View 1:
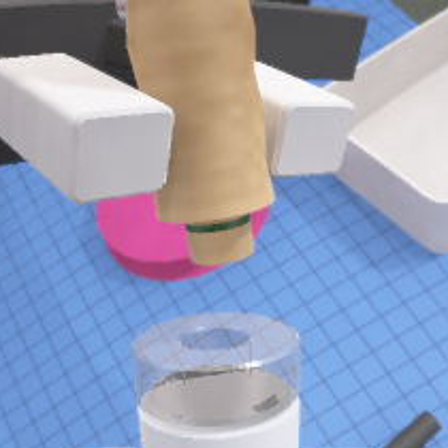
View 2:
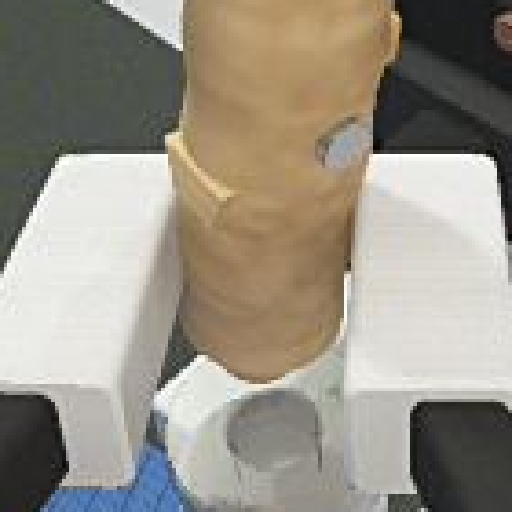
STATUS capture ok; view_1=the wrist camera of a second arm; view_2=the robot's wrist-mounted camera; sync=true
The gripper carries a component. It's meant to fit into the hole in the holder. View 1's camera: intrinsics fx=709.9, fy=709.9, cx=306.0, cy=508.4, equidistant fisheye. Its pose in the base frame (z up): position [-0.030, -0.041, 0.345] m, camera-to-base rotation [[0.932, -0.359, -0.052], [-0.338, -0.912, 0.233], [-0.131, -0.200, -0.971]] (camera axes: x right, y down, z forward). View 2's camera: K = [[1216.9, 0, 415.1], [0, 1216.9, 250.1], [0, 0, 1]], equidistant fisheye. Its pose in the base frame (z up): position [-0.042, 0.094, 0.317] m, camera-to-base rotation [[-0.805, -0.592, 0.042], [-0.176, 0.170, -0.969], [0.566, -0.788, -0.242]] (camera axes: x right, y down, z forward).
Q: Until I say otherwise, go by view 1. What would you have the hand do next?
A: Swing the component's rear end 7 deg to the right and 4 deg further from the camera, pivoting on its leading end. Move the component 1 mm to the left and 1 mm further from the camera. Then slide it straight in.
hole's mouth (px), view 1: (215, 336)
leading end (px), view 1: (222, 255)
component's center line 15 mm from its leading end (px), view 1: (202, 121)
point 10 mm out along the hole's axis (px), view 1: (212, 252)
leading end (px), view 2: (257, 349)
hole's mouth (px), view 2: (273, 427)
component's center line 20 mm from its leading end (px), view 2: (272, 179)
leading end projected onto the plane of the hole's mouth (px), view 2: (268, 414)
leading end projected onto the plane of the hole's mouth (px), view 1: (225, 338)
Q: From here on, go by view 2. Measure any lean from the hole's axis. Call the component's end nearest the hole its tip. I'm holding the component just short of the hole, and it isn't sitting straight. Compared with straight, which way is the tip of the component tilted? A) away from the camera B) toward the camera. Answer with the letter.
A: A
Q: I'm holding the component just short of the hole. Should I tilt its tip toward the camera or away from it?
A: Toward the camera.
